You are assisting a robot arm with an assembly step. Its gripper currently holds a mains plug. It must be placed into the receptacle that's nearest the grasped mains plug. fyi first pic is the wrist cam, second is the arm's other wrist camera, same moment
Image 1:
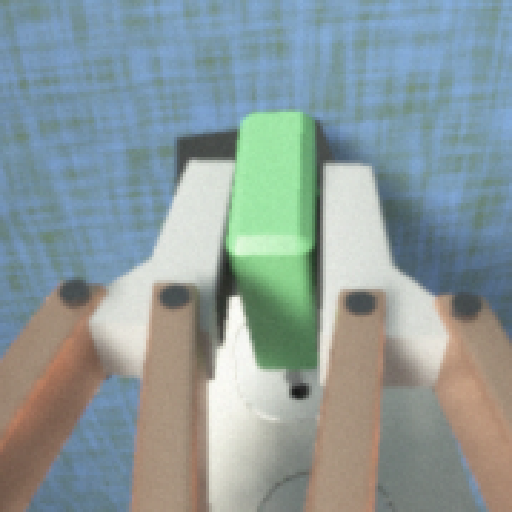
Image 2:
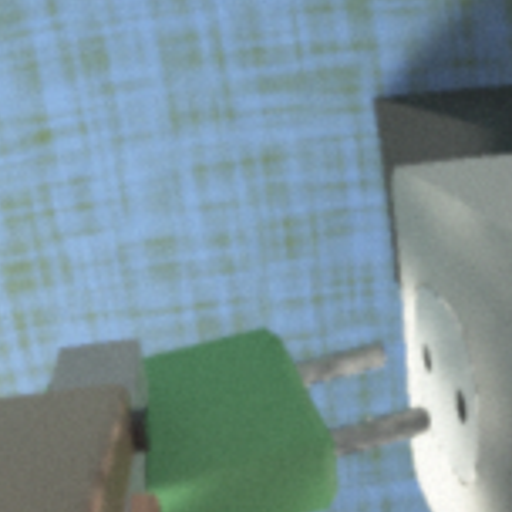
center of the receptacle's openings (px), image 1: (293, 359)
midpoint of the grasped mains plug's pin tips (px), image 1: (295, 344)
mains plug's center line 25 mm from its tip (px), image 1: (287, 281)
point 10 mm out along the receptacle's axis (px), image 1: (291, 334)
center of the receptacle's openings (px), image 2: (442, 381)
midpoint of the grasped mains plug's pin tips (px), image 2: (404, 383)
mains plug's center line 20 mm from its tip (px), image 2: (283, 414)
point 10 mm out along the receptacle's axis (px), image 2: (383, 390)
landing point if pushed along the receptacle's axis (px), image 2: (443, 377)
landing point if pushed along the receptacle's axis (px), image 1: (297, 360)

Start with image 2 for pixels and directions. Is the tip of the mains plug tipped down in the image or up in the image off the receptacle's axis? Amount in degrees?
5° up

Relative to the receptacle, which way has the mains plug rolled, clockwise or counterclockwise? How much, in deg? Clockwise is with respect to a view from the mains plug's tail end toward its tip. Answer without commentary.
11° clockwise

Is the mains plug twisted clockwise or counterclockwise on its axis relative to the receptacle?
clockwise

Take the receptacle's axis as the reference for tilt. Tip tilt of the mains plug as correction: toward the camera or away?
As correction, the tip should be tilted 5° toward the camera.
